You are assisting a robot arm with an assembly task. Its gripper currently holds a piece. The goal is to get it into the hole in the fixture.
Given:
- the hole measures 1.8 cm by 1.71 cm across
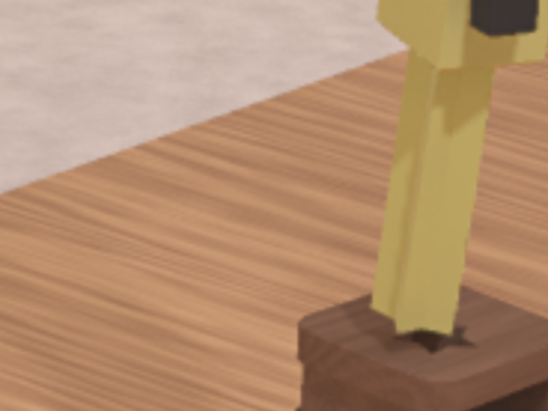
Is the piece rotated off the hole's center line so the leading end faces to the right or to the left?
Left
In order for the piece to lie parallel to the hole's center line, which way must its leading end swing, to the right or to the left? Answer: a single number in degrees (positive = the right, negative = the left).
4.8
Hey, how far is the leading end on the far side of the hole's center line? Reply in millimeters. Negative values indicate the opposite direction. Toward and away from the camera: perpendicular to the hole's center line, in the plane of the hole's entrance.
-5.6
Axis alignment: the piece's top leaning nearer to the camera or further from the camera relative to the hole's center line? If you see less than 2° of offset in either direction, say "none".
Nearer
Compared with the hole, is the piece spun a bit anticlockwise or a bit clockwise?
clockwise
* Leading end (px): (416, 316)
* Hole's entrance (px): (436, 337)
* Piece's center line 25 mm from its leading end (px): (434, 202)
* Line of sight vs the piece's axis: 63.3°
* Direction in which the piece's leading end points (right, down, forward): [-0.16, 0.83, 0.53]
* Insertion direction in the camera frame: [-0.07, 0.89, 0.46]
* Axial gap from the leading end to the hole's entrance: 6.5 mm
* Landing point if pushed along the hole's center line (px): (414, 346)
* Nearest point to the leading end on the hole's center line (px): (438, 307)
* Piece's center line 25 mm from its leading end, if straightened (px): (423, 196)
